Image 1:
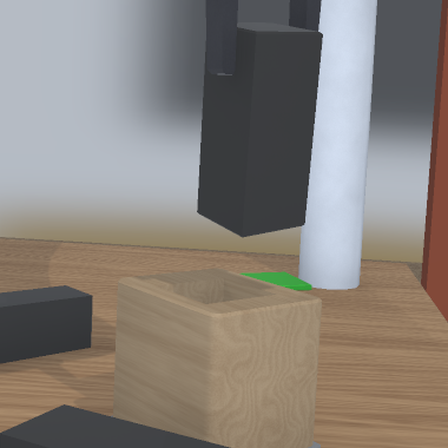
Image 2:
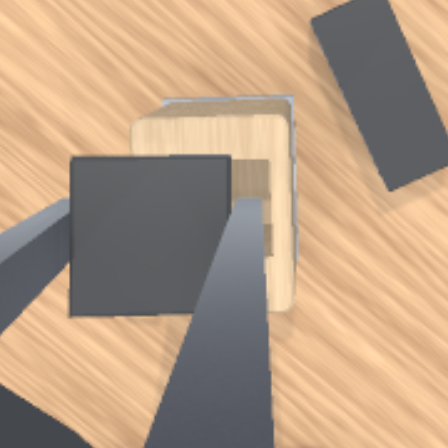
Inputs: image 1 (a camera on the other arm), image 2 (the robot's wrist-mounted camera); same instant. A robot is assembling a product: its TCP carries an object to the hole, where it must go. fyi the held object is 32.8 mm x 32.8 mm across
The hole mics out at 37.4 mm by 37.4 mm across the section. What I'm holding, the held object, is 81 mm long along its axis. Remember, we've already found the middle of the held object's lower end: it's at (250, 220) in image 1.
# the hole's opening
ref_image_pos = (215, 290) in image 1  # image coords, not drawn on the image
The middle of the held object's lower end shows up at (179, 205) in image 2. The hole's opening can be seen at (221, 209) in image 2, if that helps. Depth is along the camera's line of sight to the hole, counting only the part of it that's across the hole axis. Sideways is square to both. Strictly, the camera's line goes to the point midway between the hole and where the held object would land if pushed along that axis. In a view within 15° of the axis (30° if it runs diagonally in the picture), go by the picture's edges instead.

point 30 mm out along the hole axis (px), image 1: (219, 221)
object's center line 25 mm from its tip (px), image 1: (254, 163)
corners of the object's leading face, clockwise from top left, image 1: (199, 214), (257, 205), (301, 226), (242, 237)
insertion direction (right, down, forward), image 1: [-0.06, 0.99, 0.10]
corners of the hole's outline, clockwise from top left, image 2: (168, 161), (269, 158), (273, 256), (173, 259)
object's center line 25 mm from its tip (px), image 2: (173, 212)
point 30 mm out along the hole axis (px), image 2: (210, 233)
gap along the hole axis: 31 mm
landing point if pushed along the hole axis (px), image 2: (195, 184)
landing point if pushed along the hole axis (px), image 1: (246, 292)
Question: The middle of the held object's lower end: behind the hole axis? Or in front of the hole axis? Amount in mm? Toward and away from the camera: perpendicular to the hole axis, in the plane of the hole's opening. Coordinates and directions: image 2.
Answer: 3 mm in front
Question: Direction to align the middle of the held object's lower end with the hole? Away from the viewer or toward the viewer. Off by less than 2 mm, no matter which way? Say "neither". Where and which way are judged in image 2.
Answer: away
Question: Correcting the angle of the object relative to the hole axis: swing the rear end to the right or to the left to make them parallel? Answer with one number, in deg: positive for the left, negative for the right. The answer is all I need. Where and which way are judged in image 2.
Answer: 0
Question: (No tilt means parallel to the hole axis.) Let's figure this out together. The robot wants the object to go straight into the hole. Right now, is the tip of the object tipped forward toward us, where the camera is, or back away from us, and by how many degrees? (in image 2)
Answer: Back away from us, 12 degrees.
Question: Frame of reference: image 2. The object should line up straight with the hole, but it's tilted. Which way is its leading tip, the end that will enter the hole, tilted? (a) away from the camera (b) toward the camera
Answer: a
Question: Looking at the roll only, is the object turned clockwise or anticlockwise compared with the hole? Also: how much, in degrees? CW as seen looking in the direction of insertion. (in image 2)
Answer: 2° clockwise
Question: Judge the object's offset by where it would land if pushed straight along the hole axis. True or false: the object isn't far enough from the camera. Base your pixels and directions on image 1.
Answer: True
